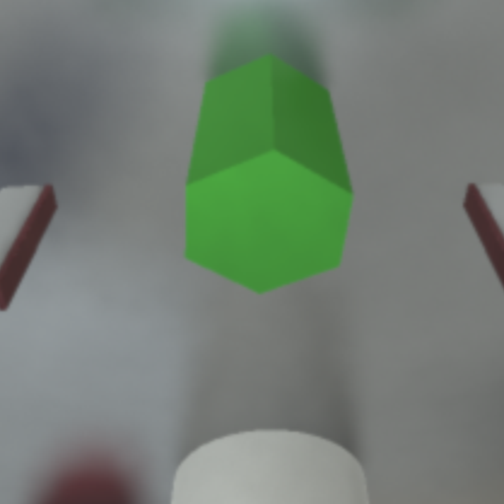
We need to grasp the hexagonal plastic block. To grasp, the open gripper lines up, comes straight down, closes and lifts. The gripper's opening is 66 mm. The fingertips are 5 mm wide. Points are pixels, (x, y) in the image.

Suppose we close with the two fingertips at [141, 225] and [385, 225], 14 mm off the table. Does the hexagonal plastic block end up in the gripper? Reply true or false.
false
